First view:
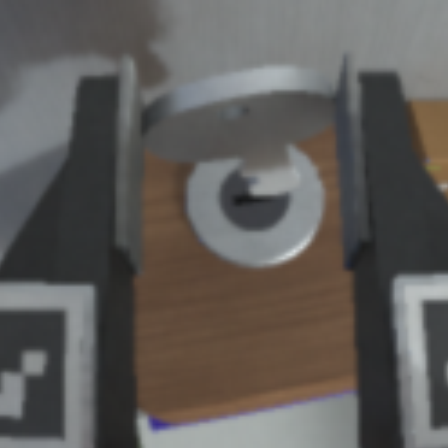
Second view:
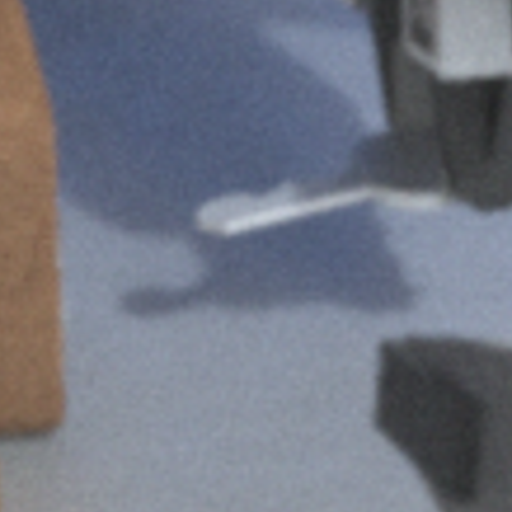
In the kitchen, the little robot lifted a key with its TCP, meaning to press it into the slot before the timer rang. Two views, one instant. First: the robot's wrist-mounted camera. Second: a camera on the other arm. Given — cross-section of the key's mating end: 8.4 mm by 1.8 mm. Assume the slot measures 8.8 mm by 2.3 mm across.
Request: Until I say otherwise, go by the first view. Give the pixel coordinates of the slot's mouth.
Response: (254, 197)
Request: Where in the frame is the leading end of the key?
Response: (276, 189)
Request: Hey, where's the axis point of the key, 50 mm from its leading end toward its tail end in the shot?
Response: (227, 95)
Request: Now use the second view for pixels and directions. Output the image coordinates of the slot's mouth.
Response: (54, 262)
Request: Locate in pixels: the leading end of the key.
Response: (198, 220)
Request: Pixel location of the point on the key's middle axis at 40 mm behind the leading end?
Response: (419, 166)
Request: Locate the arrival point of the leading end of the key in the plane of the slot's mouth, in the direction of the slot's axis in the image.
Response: (54, 233)
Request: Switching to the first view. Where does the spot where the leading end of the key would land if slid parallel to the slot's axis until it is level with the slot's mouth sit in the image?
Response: (272, 227)
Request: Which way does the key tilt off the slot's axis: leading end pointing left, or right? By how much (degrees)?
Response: Right, 8°
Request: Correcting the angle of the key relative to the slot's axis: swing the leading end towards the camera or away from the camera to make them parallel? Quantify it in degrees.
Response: Towards, 7°
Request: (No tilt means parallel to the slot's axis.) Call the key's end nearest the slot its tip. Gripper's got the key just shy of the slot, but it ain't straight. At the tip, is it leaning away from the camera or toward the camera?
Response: Away
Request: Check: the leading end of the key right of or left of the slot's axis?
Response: Right
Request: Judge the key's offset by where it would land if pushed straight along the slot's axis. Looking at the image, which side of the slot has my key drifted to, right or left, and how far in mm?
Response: Right, 3.9 mm
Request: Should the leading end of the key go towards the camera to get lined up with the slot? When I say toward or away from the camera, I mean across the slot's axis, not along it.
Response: No
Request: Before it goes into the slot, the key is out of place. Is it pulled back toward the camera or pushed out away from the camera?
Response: Pulled back
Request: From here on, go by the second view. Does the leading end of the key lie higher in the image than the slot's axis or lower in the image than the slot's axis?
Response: Higher
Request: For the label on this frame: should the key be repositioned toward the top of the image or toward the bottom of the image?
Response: Bottom
